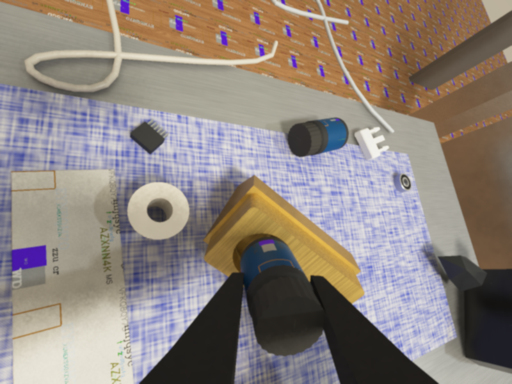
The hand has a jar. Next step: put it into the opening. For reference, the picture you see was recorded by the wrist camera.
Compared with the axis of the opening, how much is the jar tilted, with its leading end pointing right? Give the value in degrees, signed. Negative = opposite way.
-10
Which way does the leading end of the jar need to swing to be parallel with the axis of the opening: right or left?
Right
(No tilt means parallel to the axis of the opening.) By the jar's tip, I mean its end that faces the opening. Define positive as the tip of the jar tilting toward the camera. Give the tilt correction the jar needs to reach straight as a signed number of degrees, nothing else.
7
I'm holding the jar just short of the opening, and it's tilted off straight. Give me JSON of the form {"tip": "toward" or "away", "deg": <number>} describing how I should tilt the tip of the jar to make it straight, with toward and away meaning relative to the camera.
{"tip": "toward", "deg": 7}
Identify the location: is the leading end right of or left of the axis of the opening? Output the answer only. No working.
Right
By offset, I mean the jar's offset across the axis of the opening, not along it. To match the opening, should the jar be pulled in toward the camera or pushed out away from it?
Pushed out
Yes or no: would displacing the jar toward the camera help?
No
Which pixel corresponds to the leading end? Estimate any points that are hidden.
[265, 258]
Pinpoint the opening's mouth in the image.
[261, 258]
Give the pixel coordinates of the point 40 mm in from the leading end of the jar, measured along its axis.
[284, 309]
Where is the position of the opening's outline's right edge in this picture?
[290, 257]
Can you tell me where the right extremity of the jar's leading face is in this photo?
[287, 256]
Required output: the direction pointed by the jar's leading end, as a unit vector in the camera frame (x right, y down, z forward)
[-0.16, -0.28, 0.95]
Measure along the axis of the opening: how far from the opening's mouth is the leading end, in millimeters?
3 mm
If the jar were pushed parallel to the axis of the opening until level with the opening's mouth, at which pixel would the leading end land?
[265, 255]
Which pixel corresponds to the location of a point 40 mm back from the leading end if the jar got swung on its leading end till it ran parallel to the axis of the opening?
[267, 319]
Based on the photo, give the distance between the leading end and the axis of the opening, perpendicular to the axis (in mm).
3 mm
